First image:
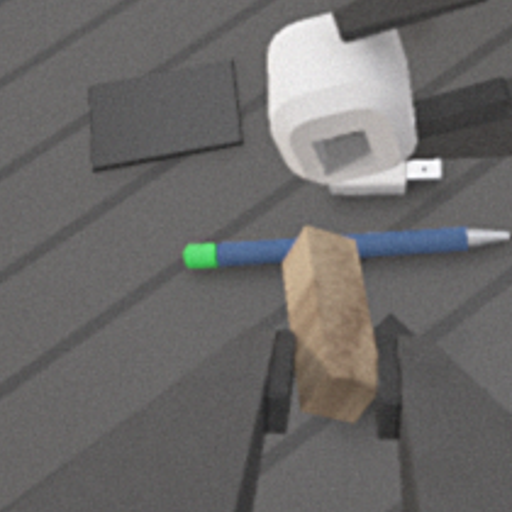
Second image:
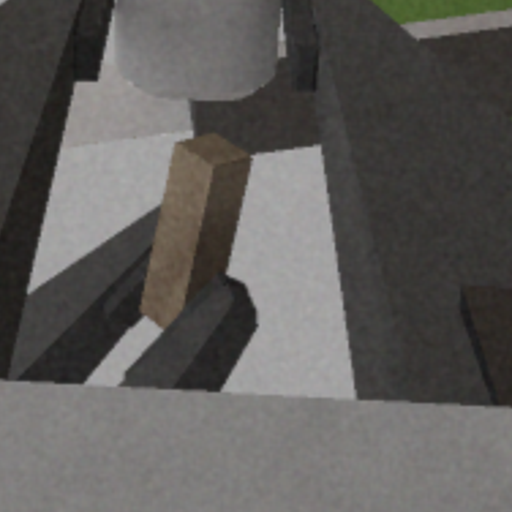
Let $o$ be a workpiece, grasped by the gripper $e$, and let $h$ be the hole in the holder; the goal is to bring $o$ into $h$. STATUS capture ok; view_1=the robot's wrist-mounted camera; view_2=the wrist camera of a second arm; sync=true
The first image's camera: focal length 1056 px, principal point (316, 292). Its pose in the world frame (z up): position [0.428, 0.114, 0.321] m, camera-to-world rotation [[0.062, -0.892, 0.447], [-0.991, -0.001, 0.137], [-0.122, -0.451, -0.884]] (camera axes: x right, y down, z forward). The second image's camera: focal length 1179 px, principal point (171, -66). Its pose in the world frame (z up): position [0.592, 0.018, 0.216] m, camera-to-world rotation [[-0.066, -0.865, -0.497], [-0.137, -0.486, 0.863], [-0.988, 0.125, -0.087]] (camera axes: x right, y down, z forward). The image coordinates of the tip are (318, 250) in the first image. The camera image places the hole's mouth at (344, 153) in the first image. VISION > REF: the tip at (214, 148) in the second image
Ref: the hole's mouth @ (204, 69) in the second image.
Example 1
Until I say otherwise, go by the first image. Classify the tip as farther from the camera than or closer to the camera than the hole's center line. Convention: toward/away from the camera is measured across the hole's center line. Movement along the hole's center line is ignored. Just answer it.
Farther
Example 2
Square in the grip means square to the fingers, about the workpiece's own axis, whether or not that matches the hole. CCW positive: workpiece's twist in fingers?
-25°
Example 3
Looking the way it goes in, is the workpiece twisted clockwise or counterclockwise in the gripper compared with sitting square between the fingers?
It's twisted clockwise in the gripper.
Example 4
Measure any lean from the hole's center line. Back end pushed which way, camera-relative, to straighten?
Away from the camera.
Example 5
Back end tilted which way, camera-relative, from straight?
Toward the camera.
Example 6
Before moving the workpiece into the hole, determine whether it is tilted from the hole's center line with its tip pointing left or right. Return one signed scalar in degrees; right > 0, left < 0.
-4
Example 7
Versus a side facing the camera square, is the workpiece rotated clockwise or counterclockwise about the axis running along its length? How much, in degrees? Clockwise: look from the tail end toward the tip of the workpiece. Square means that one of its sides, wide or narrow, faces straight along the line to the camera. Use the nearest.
Clockwise, 32°
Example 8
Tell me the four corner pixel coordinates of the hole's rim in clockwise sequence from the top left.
(310, 142), (364, 129), (377, 164), (326, 176)
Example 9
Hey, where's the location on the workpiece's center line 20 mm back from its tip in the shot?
(336, 367)
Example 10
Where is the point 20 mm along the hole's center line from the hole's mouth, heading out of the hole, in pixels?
(354, 273)
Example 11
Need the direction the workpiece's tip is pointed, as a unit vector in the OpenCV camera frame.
[-0.11, -0.71, 0.69]
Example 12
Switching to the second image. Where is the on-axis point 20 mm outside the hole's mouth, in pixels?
(197, 211)
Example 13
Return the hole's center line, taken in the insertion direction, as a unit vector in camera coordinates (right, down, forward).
[0.03, -0.93, -0.38]
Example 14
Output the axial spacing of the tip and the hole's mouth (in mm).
14 mm
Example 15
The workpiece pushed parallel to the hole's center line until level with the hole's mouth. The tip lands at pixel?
(219, 50)
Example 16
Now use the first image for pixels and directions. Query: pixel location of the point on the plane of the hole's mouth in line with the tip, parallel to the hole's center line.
(313, 169)
